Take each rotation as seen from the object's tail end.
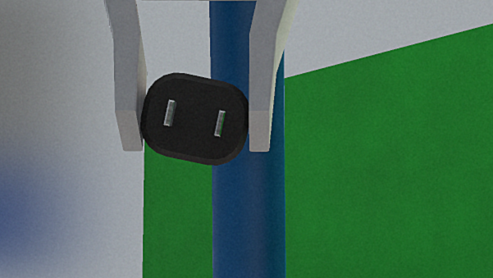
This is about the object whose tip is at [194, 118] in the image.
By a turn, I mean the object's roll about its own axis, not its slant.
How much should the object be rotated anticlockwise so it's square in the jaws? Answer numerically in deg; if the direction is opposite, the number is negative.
-12
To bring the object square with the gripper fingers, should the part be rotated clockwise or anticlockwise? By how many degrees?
12° clockwise
